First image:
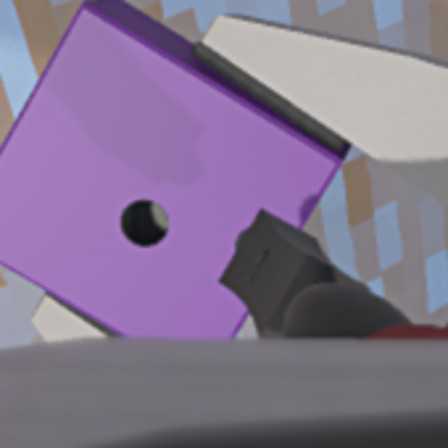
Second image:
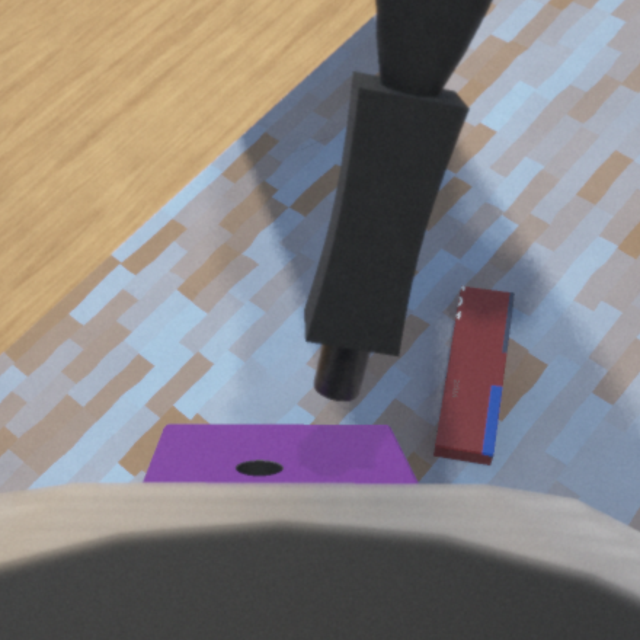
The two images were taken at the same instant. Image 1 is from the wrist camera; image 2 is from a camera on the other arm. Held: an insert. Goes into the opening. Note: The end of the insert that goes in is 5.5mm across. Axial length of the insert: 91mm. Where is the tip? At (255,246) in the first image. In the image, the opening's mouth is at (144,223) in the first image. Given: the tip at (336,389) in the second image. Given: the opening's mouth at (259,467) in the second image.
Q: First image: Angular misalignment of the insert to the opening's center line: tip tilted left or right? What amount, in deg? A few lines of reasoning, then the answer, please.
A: Tip at (255,246)
30 mm back along its center line: (309,307)
If it were straight, that would be at (215,307)
The difference has a component of 92.1 px right
At about 9.66 px/mm, that's 92.1 / 9.66 = 9.5 mm
Its tail end leans asin(9.5 / 30) = 18° that way, so its tip points left
Answer: 18° left

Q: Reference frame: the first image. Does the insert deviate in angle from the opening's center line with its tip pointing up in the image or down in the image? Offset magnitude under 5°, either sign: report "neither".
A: neither

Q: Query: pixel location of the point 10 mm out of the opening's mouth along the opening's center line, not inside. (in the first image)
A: (127,238)

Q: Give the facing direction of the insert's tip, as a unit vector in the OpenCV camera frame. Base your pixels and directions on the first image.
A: [-0.32, -0.22, 0.92]

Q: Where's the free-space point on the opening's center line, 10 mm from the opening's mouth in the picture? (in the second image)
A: (259,396)

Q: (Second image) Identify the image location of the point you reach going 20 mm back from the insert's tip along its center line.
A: (377,220)

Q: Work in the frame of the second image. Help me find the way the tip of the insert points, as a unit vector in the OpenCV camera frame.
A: [-0.18, 0.82, 0.54]

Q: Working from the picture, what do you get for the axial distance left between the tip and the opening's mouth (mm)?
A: 14.6

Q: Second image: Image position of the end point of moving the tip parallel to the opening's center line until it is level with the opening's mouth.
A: (332,508)

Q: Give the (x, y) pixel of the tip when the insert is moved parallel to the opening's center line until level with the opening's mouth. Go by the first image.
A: (270,223)

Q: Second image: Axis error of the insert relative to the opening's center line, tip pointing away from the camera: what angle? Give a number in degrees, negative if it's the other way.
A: 16

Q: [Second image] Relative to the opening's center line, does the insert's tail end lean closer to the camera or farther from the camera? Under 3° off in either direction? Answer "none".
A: Closer
